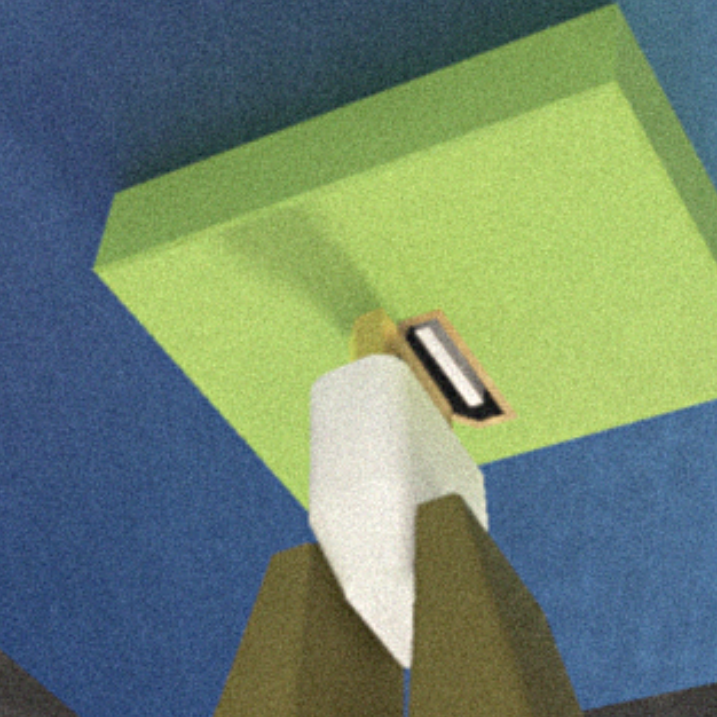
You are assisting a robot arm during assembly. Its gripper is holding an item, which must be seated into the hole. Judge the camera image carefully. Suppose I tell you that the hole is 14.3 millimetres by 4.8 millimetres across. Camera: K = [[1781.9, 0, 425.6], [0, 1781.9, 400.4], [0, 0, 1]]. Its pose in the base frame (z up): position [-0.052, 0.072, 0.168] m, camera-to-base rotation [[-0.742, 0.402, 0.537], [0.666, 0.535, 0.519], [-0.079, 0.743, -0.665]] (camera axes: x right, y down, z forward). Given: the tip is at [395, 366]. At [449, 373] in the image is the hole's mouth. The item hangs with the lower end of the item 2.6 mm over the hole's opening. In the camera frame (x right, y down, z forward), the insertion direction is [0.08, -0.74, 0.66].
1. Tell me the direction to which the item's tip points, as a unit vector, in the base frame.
[0.15, -0.01, -0.99]
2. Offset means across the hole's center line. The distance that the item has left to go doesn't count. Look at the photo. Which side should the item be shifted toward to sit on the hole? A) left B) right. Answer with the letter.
B
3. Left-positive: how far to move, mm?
-5.0 mm
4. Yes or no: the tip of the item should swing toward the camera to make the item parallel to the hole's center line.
Yes
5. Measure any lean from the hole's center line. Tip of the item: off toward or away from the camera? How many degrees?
Away, 6.2°
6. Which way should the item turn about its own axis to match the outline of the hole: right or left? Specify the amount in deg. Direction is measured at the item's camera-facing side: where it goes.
Left, 1.3°
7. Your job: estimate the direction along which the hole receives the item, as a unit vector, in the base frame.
[0.00, 0.00, -1.00]
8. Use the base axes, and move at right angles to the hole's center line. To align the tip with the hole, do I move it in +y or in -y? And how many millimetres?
+y, 5.8 mm
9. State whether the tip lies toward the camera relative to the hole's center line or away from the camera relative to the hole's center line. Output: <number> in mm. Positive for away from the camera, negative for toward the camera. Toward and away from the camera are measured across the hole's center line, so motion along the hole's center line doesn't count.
-3.1
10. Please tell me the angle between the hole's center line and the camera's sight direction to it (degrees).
47.4°
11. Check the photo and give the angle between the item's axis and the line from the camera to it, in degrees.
41.5°
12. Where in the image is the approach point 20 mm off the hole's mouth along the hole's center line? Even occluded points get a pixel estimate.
[433, 543]
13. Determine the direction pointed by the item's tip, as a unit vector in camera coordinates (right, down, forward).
[-0.04, -0.68, 0.74]
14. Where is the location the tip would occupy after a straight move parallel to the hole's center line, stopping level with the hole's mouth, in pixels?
[398, 345]
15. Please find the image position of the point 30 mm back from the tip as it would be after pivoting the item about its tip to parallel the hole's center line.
[362, 638]
